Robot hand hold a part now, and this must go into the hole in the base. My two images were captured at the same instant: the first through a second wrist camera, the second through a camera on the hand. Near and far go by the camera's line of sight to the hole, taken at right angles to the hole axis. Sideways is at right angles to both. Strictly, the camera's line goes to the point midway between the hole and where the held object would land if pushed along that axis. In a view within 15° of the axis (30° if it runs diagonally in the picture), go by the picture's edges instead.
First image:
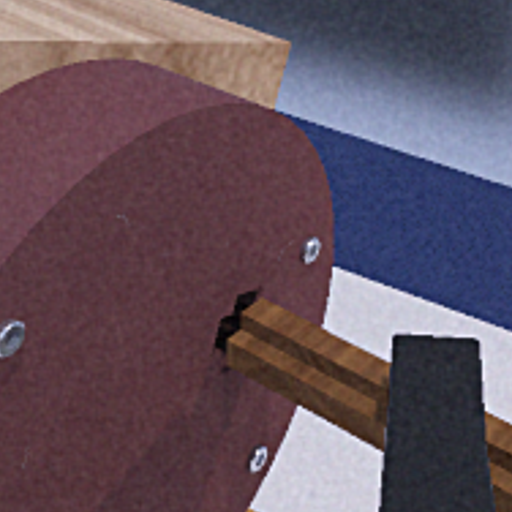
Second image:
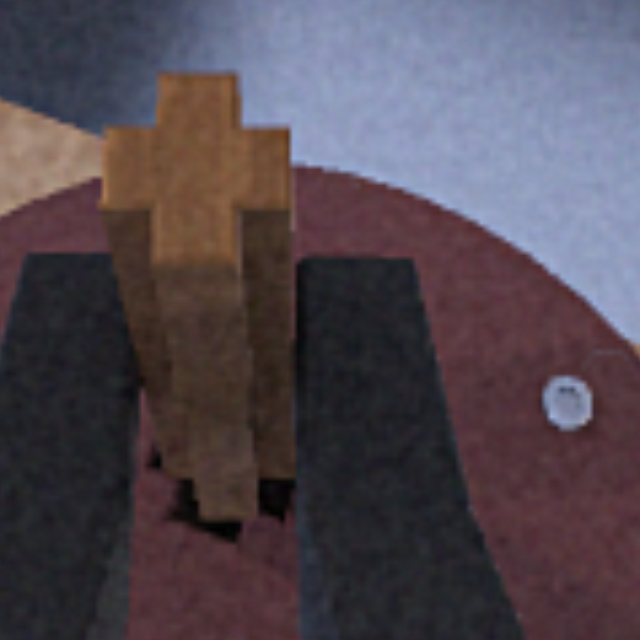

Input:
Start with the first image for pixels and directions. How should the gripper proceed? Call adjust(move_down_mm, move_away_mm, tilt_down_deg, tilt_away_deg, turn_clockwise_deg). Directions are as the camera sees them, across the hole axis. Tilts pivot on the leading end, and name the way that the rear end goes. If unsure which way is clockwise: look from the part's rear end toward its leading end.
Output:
adjust(0.1, -0.3, -1, 4, 20)
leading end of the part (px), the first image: (250, 333)
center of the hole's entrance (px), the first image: (240, 330)
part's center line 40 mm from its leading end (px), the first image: (474, 452)
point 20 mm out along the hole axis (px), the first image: (350, 384)
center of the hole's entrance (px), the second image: (229, 457)
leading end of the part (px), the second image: (230, 447)
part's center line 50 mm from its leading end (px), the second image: (210, 276)
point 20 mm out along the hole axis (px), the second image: (231, 380)
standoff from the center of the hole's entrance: 1.6 mm
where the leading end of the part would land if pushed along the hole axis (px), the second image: (230, 453)
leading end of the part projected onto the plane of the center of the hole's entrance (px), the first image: (241, 329)
